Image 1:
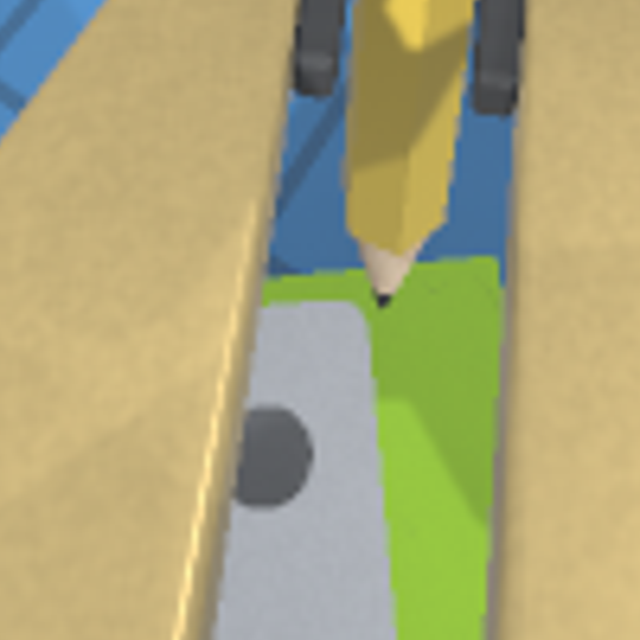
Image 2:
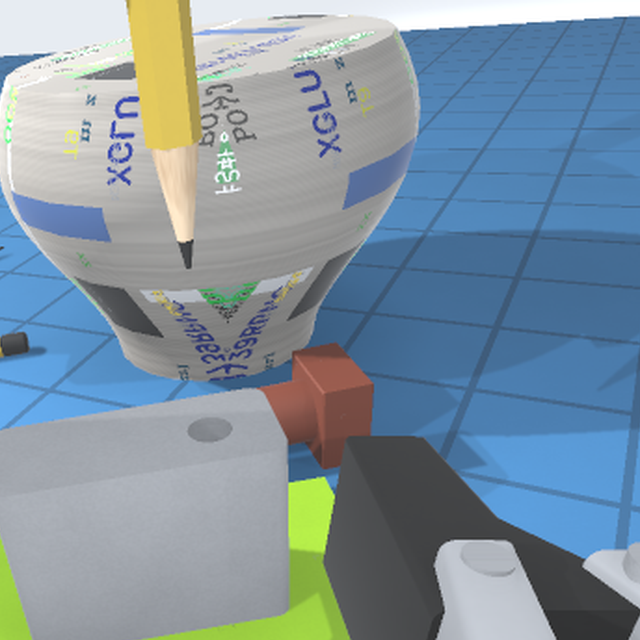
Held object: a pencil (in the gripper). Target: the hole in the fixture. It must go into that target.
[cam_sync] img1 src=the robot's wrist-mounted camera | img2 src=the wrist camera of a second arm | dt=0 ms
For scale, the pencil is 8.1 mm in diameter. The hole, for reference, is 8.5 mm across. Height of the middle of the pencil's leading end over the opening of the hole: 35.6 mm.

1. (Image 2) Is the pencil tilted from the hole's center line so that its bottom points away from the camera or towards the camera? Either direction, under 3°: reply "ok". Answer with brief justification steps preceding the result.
If it were straight, the pencil would be seen about 68° from end-on
It's seen about 70° from end-on
Its top leans 70 - 68 = 2° away from the camera, so its bottom points towards the camera
So: ok
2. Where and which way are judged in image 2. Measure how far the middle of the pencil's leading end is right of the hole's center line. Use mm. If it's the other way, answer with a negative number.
-1.2
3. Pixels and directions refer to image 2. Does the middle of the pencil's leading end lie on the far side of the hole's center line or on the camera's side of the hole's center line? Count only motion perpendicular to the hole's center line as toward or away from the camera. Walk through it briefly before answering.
Image 2: bottom at [188, 268], hole at [209, 429]
Image 1: bottom at [382, 303], hole at [265, 456]
Let g be the gap along the axis, d the offset away from image 2's camera, and s the offset to the right in image 2
s ≈ -1.2 mm
In image 2 it looks 25.0 mm out along the axis: 0.83 g + 0.56 d = 25.0
In image 1 it looks 8.2 mm across the axis (right is positive): -1.0 d - 0.01 s = 8.2
Solving: g = 35.6 mm, d = -8.2 mm
So: Camera's side
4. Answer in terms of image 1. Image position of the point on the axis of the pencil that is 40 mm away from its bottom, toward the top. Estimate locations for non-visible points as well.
[407, 53]
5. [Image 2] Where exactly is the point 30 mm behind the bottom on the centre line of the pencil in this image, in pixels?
[163, 50]
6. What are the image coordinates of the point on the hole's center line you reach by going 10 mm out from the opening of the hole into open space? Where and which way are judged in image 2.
[205, 384]
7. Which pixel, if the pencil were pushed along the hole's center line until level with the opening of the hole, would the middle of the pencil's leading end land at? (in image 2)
[205, 455]
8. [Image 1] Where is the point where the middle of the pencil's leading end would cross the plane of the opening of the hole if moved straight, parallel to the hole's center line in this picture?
[355, 474]
